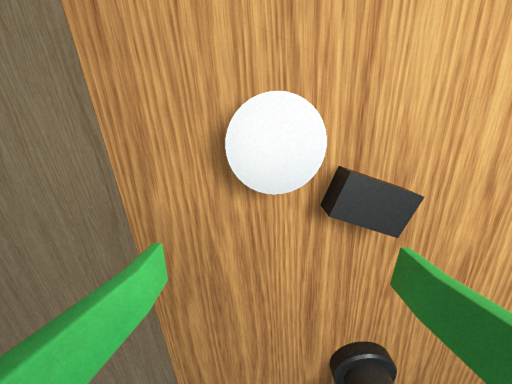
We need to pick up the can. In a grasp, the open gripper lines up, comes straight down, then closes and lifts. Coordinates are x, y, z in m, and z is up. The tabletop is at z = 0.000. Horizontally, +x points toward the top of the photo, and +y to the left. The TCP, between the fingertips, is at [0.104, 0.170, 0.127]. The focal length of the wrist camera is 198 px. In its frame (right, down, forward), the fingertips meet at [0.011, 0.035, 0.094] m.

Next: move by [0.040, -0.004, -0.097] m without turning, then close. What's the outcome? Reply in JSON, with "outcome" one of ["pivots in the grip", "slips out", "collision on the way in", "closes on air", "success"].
{"outcome": "success"}
